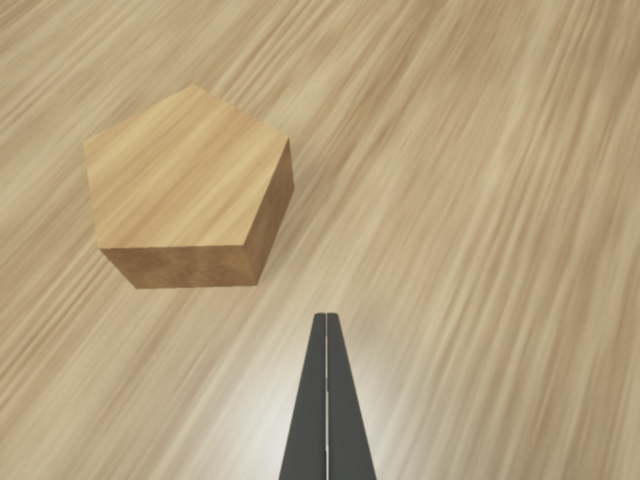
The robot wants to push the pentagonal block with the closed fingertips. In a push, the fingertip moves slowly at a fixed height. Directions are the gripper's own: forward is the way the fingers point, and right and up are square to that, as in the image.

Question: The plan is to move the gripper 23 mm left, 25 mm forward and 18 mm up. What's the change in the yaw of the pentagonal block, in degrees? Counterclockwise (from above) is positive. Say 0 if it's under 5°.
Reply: 0
